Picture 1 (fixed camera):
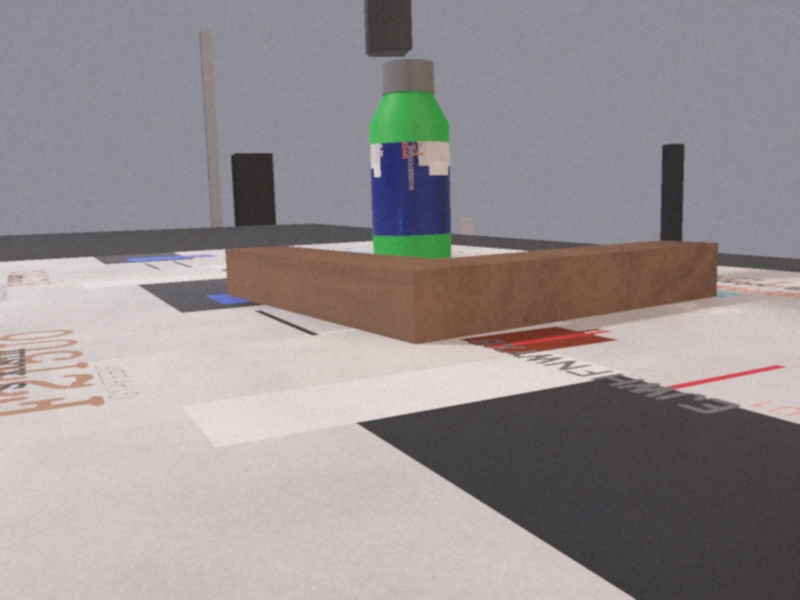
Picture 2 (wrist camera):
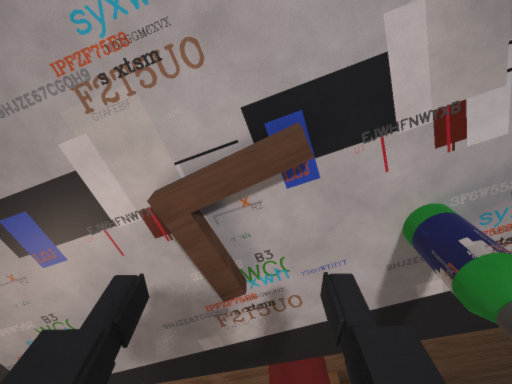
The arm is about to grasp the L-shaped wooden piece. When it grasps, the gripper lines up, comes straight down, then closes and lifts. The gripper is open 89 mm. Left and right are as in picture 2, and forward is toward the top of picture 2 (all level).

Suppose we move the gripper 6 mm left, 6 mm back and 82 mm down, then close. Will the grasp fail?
Yes

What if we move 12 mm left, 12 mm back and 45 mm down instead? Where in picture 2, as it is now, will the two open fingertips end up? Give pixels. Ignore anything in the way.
[157, 248] and [286, 247]

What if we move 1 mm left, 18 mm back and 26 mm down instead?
[165, 274] and [306, 273]

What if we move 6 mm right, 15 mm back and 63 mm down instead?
[189, 235] and [307, 234]

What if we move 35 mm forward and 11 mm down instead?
[142, 214] and [324, 213]
